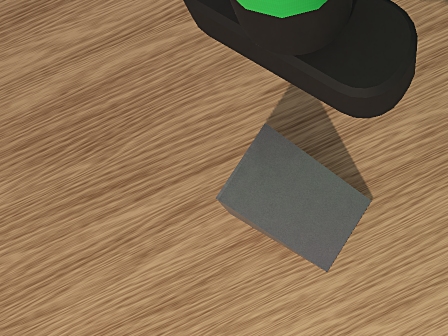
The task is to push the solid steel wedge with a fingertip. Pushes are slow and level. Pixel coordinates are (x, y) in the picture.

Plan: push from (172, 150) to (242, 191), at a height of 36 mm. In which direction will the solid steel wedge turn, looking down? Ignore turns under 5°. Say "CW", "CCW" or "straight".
CCW
